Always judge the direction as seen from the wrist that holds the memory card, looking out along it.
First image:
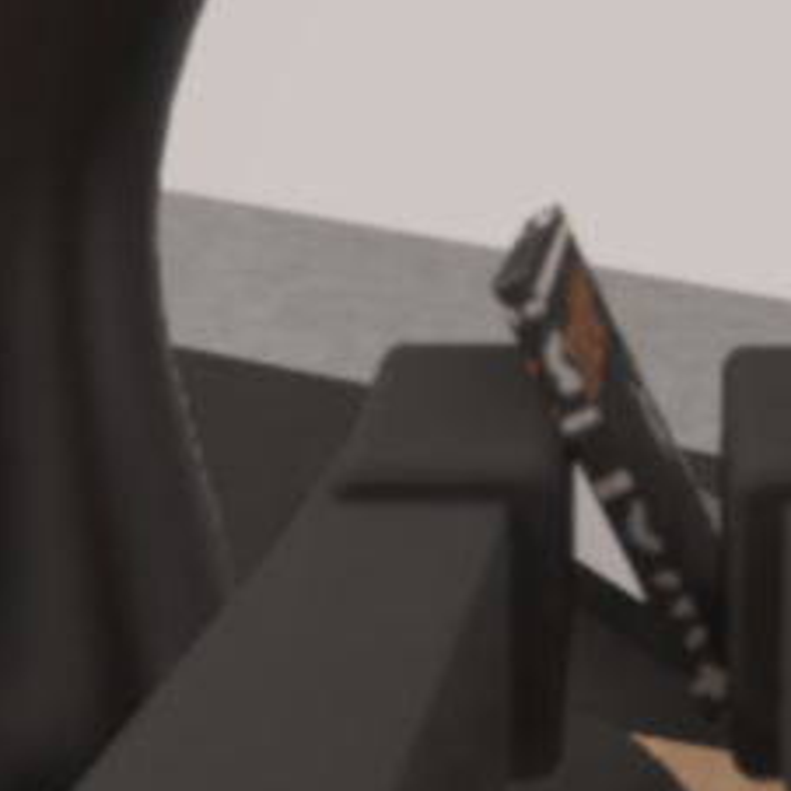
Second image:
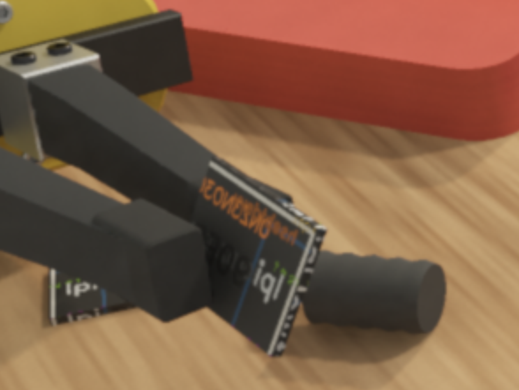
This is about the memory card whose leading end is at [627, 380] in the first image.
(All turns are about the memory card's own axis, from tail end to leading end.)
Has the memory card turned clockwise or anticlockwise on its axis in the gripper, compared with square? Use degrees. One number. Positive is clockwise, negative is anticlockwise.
-26
